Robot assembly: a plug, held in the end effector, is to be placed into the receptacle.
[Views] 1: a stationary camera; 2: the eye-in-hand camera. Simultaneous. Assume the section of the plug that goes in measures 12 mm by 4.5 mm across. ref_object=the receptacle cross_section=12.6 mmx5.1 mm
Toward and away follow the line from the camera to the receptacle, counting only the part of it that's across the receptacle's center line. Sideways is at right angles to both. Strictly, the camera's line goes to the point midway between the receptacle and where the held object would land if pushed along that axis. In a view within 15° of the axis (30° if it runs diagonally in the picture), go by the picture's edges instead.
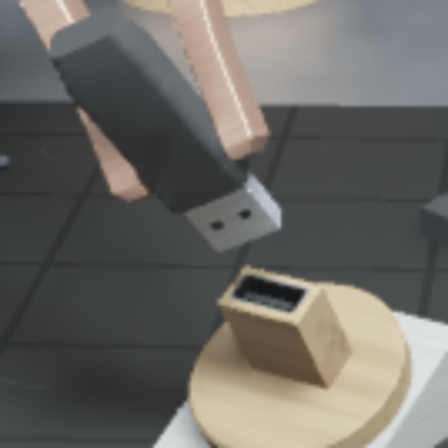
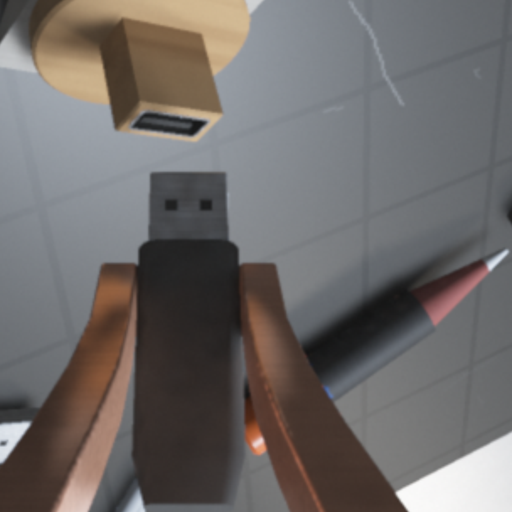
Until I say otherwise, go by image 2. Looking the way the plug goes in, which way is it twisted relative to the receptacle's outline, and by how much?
Counterclockwise, 32°

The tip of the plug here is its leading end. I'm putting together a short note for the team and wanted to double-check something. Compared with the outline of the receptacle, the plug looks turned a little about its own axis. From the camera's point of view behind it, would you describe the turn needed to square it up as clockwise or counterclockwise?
Clockwise

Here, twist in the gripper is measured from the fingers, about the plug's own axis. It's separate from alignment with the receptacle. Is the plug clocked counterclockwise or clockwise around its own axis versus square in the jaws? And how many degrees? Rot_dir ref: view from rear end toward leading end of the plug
0 degrees

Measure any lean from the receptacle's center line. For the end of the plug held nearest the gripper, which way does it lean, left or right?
left

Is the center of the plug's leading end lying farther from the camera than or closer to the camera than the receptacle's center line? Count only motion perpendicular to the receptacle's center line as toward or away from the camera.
closer
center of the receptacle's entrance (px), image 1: (269, 293)
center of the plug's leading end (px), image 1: (249, 231)
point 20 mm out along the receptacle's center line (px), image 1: (228, 211)
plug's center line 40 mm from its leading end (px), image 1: (111, 66)
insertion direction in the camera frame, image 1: [0.23, 0.55, 0.80]
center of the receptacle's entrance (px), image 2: (170, 124)
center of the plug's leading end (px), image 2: (188, 177)
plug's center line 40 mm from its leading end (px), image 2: (188, 447)
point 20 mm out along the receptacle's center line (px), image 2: (194, 233)
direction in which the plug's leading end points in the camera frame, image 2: [0.00, -0.83, 0.56]
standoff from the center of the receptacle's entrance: 12 mm
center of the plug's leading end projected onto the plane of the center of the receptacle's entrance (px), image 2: (174, 114)
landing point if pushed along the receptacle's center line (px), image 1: (273, 280)
